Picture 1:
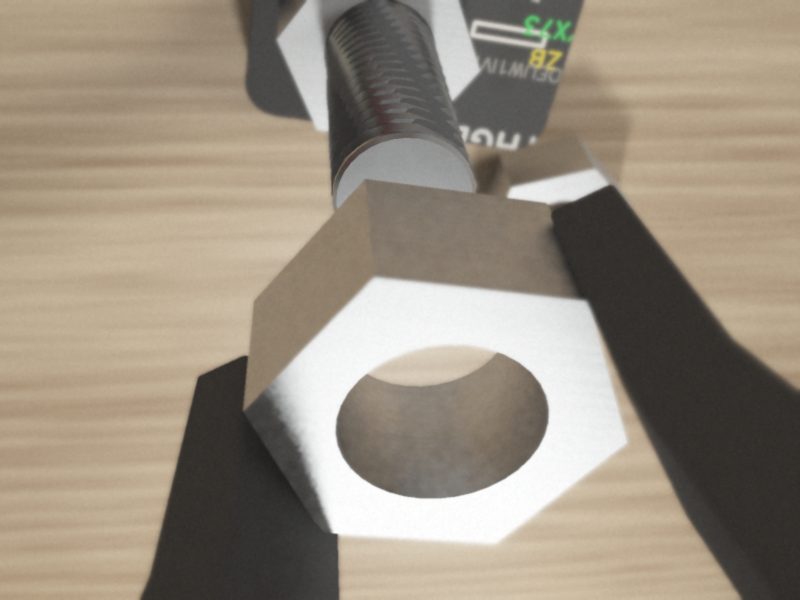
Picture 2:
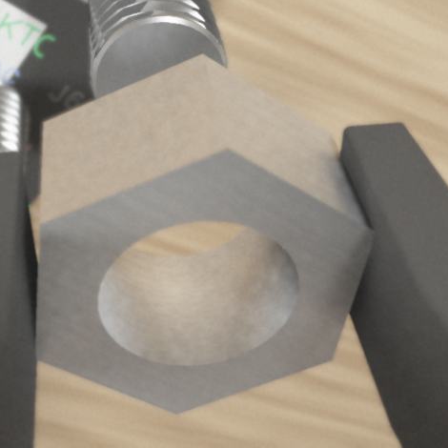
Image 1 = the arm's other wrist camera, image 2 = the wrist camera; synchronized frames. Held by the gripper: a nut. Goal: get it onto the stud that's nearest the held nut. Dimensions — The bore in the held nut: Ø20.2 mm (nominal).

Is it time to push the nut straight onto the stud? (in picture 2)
Yes. It's lined up and straight, so guide it straight on.
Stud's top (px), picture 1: (404, 200)
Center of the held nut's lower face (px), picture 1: (424, 316)
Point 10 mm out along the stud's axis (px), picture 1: (411, 241)
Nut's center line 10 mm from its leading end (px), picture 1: (434, 377)
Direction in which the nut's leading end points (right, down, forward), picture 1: [-0.08, -0.59, 0.80]
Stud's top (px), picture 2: (160, 80)
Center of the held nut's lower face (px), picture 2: (180, 192)
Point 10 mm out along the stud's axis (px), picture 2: (167, 119)
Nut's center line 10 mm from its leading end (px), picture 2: (190, 251)
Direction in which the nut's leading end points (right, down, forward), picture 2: [-0.08, -0.59, 0.80]
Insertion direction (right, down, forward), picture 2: [-0.08, -0.59, 0.80]
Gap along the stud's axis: 25.3 mm
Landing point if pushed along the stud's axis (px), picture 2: (160, 80)
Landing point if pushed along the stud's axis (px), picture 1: (404, 200)
